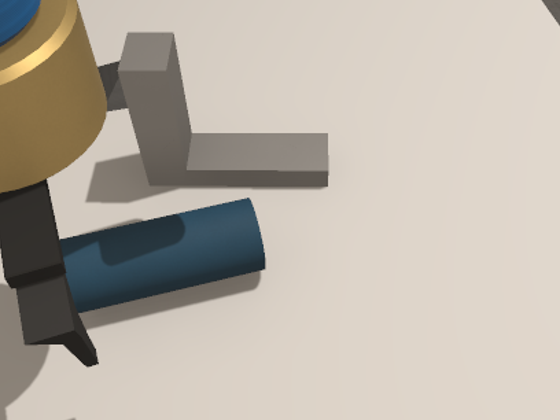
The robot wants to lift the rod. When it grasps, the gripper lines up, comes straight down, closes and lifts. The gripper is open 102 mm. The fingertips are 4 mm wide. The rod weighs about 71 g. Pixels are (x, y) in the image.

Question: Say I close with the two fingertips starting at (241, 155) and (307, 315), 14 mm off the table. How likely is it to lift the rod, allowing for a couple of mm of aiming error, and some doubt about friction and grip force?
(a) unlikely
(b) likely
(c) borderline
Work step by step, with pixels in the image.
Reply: Way in: clear.
Between the pads: nothing. They close 5 mm to the side of it.
Answer: a
